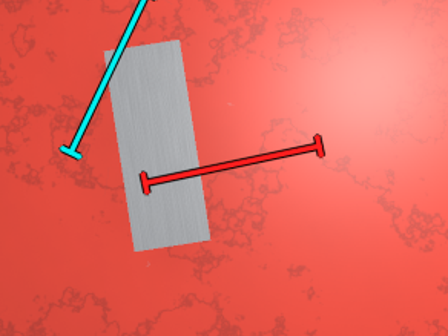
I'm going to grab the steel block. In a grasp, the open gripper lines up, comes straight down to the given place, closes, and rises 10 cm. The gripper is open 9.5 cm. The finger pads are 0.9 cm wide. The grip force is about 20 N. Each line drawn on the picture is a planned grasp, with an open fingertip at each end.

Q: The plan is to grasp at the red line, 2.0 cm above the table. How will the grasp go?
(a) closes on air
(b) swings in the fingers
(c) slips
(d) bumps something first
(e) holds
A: d
